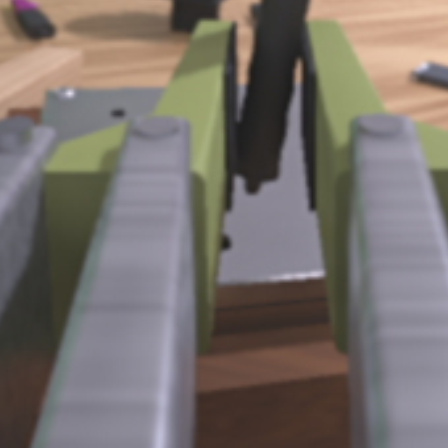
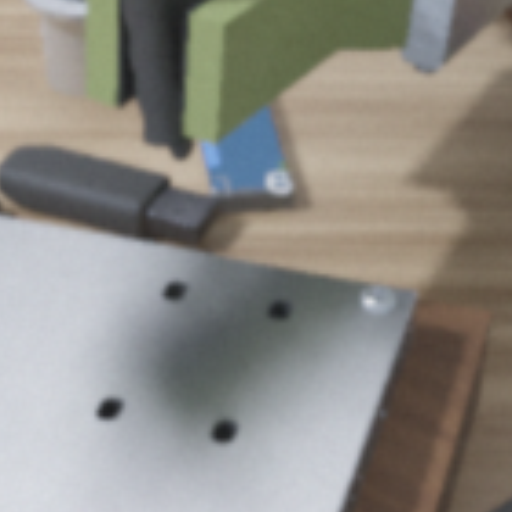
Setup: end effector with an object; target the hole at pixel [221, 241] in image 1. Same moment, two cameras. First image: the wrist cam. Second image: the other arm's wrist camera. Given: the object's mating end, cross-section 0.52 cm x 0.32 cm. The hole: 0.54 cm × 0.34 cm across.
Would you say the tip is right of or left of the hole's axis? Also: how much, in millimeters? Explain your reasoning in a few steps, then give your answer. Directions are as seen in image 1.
Tip at x=251, y=190, hole at x=221, y=241
Gap along the axis ≈ 17.8 mm
Pushed straight in, it lands at x=245, y=282
Its miss has a component of 26.9 px right
Scale that way ≈ 5.38 px/mm
Offset = 26.9 / 5.38 = 5.0 mm
Answer: 5.0 mm right
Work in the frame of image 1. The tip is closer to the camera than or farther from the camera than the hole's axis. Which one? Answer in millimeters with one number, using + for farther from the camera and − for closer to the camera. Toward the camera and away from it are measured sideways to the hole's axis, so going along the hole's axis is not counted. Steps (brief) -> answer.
Image 1: tip at x=251, y=190, hole at x=221, y=241
Image 2: tip at x=183, y=156, hole at x=174, y=290
Let g be the gap along the axis, d the offset away from image 1's camera, and s the offset to the right in image 1
s ≈ 5.0 mm
In image 1 it looks 8.4 mm out along the axis: 0.84 g + 0.54 d - 0.01 s = 8.4
In image 2 it looks 21.9 mm out along the axis: 0.81 g - 0.5 d + 0.3 s = 21.9
Solving: g = 17.8 mm, d = -12.0 mm
Answer: -12.0
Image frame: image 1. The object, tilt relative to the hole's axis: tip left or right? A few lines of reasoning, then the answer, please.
Tip at x=251, y=190
30 mm back along its center line: x=279, y=23
If it were straight, that would be at x=261, y=22
The difference has a component of 18.5 px right
At about 6.0 px/mm, that's 18.5 / 6.0 = 3.1 mm
Its tail end leans asin(3.1 / 30) = 6° that way, so its tip points left
Answer: left
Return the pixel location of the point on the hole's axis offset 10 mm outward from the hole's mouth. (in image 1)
x=223, y=194
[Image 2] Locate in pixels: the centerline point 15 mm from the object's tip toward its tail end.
x=172, y=71
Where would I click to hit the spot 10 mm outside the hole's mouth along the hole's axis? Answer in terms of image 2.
x=173, y=240
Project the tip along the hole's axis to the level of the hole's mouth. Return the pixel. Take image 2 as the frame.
x=185, y=246
